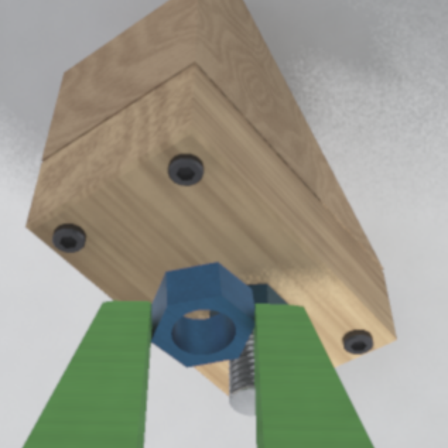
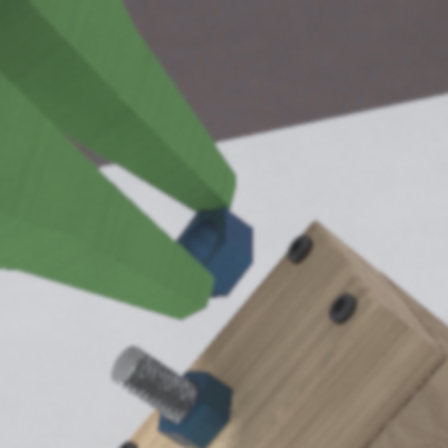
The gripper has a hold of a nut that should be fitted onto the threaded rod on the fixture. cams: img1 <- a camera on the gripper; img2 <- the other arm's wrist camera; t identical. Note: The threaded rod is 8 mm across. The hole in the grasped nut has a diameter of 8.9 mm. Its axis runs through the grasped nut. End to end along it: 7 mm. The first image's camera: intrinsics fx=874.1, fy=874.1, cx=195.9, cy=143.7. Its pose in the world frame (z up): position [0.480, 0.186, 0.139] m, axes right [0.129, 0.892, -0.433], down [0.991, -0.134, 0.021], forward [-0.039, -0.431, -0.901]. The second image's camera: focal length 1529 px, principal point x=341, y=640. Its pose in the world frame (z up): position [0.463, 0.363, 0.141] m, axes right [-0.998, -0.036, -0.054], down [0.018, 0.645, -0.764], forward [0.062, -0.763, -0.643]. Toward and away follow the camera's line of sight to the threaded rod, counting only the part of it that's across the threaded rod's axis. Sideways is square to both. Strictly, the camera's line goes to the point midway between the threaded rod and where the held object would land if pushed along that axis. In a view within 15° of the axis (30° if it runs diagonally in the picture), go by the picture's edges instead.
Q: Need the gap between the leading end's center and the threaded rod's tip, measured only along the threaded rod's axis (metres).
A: 0.002 m

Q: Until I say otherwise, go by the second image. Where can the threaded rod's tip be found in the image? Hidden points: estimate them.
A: x=124, y=363

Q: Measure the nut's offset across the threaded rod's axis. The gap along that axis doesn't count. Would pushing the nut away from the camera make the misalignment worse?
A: No

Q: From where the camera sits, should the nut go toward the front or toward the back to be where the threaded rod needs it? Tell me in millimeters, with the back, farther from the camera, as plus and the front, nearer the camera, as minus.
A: +16 mm

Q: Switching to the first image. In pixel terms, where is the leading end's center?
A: x=200, y=297

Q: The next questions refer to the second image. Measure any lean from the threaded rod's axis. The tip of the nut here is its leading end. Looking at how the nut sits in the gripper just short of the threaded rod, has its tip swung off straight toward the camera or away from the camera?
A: Its tip has swung 5.0° away from the camera.

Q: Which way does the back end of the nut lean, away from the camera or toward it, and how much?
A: Toward the camera, 5.0 degrees.

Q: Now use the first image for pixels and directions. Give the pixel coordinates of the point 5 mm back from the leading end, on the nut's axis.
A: x=202, y=323

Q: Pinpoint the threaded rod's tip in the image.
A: x=252, y=402

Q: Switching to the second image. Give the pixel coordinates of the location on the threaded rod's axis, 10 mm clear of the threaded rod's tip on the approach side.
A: x=79, y=334

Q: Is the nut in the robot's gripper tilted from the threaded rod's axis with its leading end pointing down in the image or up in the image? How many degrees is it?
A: up, 1.9 degrees

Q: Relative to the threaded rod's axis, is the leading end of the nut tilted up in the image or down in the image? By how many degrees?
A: up, 1.9 degrees

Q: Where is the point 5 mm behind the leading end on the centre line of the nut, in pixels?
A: x=205, y=249

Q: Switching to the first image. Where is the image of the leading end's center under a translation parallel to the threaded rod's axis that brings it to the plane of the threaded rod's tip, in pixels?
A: x=200, y=287

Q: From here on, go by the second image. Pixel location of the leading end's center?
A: x=227, y=264

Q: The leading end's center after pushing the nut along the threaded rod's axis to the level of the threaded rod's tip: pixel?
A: x=235, y=270

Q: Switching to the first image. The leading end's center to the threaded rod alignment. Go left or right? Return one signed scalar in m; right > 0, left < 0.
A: +0.008

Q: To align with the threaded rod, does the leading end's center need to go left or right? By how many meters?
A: right, 0.008 m
